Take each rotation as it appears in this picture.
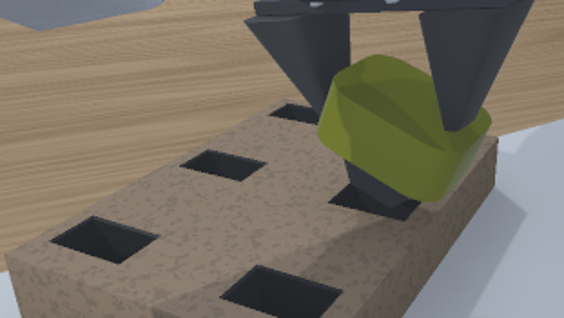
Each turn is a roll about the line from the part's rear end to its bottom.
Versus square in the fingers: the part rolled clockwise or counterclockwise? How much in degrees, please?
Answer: counterclockwise, 8°
